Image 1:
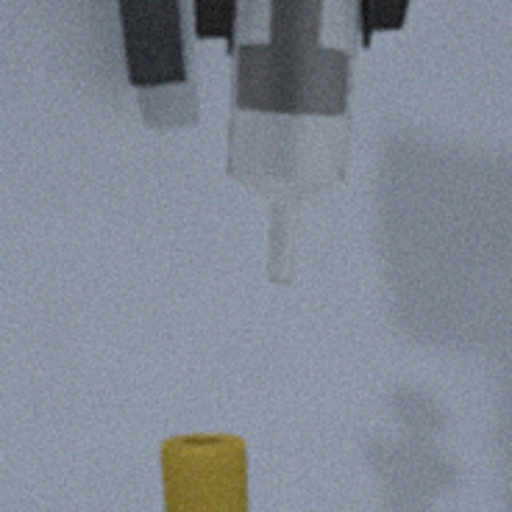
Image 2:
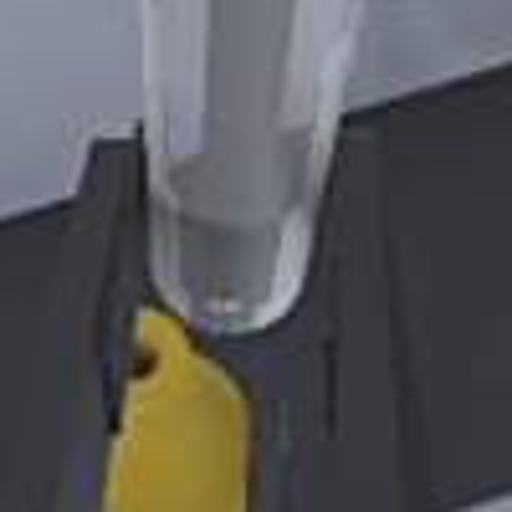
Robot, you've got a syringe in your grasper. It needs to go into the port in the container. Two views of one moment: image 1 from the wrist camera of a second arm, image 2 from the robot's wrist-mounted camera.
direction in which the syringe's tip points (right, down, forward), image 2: [-0.07, 0.38, 0.92]
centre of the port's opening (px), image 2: (136, 357)
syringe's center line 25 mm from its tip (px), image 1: (294, 52)
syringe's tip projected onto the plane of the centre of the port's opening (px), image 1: (283, 438)
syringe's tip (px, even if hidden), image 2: (225, 297)
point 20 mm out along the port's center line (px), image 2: (116, 296)
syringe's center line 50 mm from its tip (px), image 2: (243, 93)
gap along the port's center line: 20.3 mm
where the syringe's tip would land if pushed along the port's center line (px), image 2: (234, 359)
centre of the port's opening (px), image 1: (202, 440)
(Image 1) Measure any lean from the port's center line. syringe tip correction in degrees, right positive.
4.6
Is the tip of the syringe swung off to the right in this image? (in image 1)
No.
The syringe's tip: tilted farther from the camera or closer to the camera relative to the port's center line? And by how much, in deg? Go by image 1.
farther, 2.5 deg
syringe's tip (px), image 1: (280, 281)
